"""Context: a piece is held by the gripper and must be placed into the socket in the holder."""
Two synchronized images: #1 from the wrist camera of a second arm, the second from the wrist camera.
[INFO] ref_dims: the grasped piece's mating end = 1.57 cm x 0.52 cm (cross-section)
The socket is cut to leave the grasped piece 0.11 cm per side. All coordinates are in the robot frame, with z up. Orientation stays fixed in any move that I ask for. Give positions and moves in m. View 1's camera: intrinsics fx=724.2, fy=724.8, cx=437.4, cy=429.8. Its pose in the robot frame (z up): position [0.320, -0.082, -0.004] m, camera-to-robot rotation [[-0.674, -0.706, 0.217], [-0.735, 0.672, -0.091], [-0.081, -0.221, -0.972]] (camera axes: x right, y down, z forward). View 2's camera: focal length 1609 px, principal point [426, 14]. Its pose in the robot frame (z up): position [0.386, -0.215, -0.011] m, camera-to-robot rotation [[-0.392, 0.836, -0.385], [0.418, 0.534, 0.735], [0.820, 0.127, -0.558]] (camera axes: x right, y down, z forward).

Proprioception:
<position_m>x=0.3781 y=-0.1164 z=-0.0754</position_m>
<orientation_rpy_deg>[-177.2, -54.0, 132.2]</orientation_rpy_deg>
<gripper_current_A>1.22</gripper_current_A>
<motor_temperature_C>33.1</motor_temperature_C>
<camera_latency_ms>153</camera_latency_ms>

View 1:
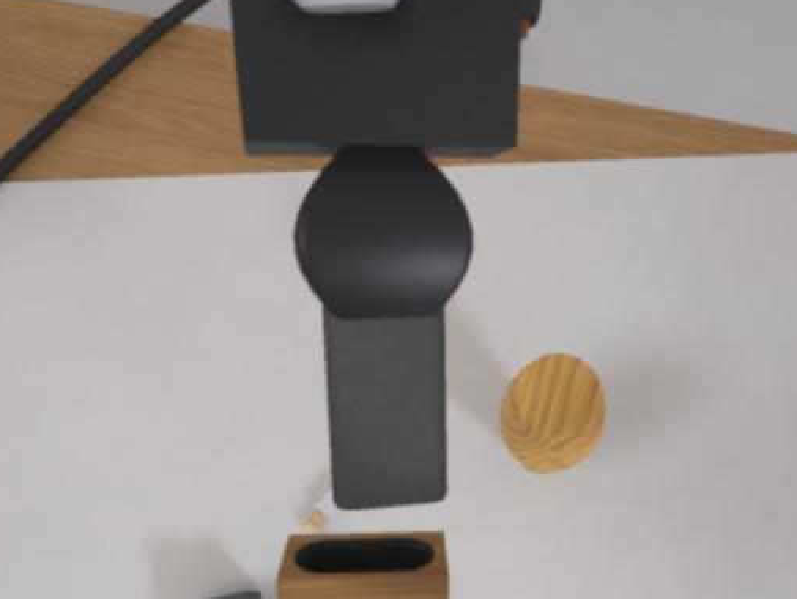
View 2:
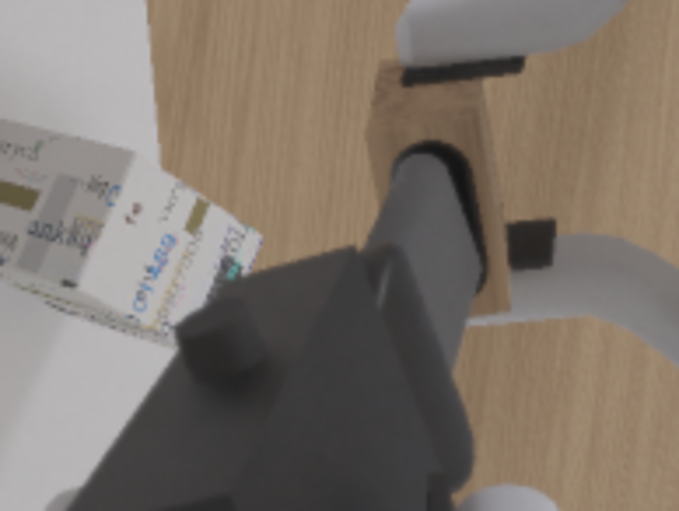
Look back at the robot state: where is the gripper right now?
x=0.3781 y=-0.1164 z=-0.0754
